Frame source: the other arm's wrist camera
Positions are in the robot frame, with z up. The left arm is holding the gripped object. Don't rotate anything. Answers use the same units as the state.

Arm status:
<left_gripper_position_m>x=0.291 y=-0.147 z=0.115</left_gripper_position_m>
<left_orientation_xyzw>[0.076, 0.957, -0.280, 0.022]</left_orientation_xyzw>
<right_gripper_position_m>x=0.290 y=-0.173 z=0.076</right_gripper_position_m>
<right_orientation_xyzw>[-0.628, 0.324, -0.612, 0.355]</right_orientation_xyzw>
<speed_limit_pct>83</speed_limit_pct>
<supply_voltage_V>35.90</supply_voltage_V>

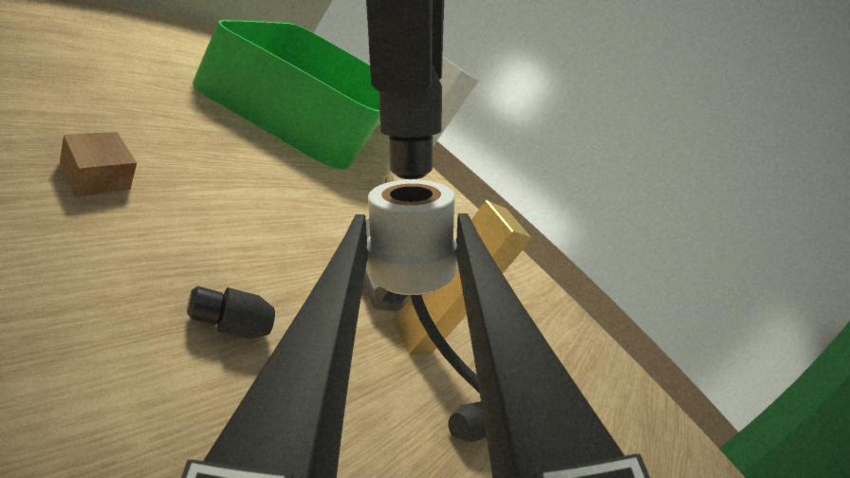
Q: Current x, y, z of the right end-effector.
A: x=0.290 y=-0.173 z=0.076

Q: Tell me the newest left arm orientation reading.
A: [0.076, 0.957, -0.280, 0.022]

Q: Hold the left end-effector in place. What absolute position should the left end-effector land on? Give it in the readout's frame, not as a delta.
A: x=0.291 y=-0.147 z=0.115
